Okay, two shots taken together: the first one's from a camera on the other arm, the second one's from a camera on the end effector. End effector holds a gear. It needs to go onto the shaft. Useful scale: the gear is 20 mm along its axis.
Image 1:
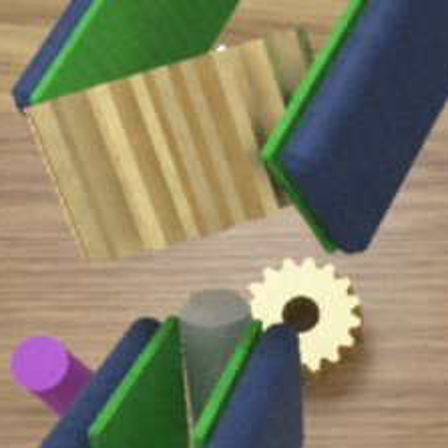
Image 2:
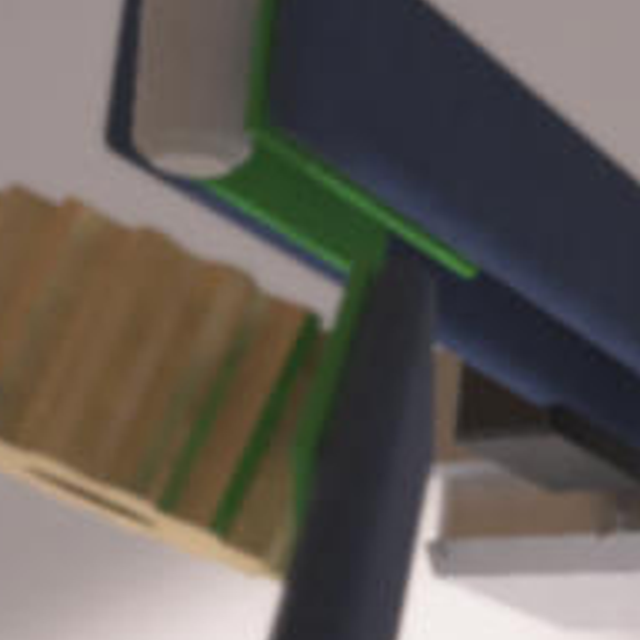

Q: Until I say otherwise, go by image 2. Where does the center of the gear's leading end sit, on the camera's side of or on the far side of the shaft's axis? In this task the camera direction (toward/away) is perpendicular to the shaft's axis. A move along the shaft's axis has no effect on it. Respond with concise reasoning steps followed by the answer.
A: Image 2: leading end at [188, 290], shaft at [190, 165]
Image 1: leading end at [218, 216], shaft at [213, 298]
Let g be the gap along the axis, d the offset away from image 2's camera, and s the offset to the right in image 2
s ≈ 0.5 mm
In image 2 it looks 10.6 mm out along the axis: 0.96 g + 0.28 d = 10.6
In image 1 it looks 1.9 mm across the axis (right is positive): -0.81 d + 0.59 s = 1.9
Solving: g = 11.6 mm, d = -2.0 mm
Answer: camera's side
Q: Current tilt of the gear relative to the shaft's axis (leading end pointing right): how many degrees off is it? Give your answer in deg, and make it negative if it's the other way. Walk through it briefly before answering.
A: Leading end at [188, 290]
10 mm back along its center line: [139, 394]
If it were straight, that would be at [181, 404]
The difference has a component of 41.9 px left
At about 11.96 px/mm, that's 41.9 / 11.96 = 3.5 mm
Its rear end leans asin(3.5 / 10) = 20° that way, so its leading end points right
Answer: 20
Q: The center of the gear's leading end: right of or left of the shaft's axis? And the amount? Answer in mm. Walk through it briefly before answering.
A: Leading end at [188, 290], shaft at [190, 165]
Gap along the axis ≈ 11.6 mm
Pushed straight on, it lands at [197, 159]
Its miss has a component of 6.0 px right
Scale that way ≈ 11.69 px/mm
Offset = 6.0 / 11.69 = 0.5 mm
Answer: 0.5 mm right
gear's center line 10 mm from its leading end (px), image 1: [192, 142]
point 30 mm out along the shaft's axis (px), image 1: [188, 80]
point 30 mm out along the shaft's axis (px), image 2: [168, 504]
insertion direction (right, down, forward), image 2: [0.04, -0.99, 0.12]
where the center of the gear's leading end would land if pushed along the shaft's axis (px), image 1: [227, 294]
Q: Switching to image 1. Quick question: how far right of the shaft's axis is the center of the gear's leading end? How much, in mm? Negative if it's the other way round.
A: 1.9
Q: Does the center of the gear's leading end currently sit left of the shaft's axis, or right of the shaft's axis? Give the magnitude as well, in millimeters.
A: 1.9 mm right
